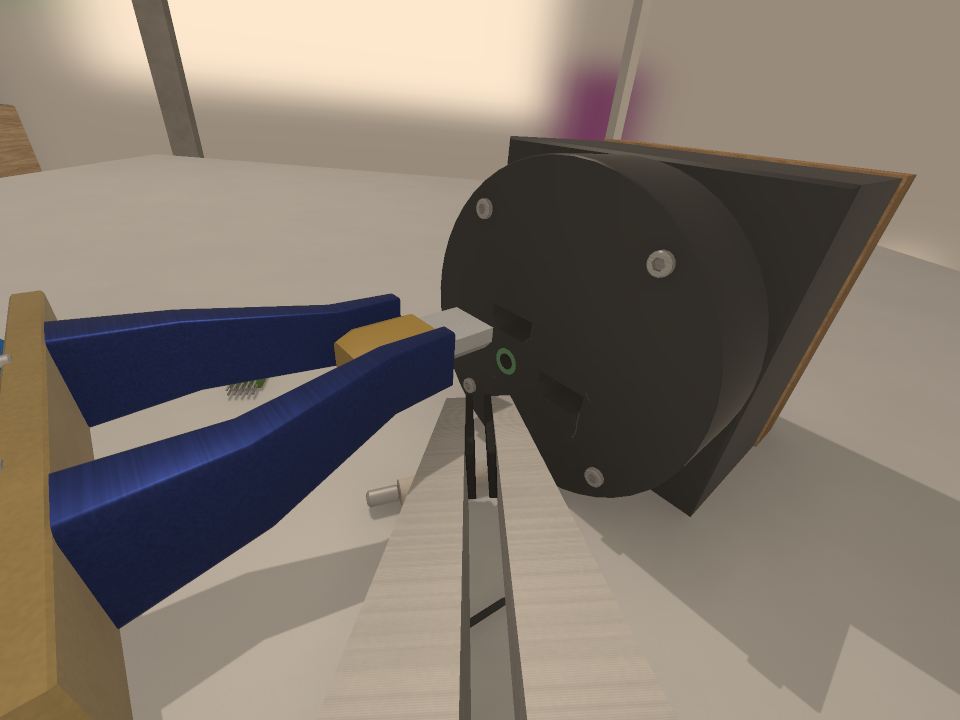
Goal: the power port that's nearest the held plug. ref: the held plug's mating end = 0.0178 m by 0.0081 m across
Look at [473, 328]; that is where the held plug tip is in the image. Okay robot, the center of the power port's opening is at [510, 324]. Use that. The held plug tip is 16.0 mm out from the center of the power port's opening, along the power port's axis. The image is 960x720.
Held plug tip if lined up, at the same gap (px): [476, 335]
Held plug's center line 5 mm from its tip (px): [461, 332]
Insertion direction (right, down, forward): [0.75, -0.28, 0.59]
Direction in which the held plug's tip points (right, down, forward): [0.75, -0.29, 0.60]
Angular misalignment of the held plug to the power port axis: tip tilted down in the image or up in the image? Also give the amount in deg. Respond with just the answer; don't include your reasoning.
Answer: 0 degrees
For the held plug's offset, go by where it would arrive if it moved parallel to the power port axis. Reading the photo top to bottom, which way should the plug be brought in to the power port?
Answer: Toward the bottom
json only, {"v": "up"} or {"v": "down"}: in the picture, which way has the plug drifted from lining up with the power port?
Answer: {"v": "up"}
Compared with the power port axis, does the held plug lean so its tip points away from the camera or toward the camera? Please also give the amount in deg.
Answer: 0 degrees
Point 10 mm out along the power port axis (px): [489, 330]
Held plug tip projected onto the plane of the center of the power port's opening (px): [509, 317]
